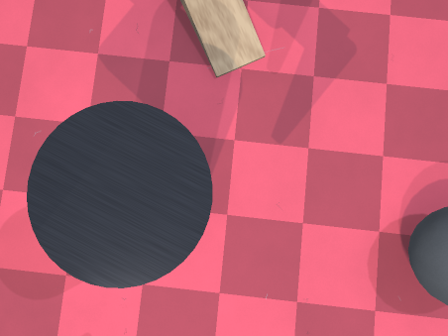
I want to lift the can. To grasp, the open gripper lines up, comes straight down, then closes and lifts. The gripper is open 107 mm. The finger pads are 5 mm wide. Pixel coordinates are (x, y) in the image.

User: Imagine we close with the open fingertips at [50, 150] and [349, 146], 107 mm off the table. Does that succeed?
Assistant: No.
